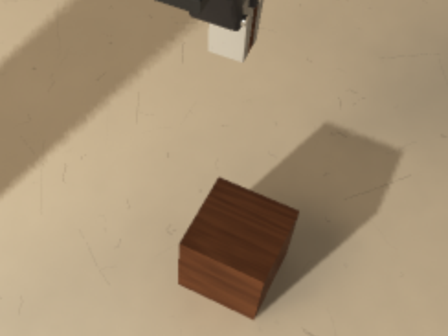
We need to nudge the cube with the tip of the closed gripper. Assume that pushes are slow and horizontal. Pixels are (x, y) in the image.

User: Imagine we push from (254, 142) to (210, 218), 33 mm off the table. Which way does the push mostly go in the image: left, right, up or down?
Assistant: down

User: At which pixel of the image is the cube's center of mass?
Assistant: (236, 249)

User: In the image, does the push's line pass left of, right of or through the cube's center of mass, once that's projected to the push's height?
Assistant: Left of it

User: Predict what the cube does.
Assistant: It slides, and turns counterclockwise by about 30° (seen from above).
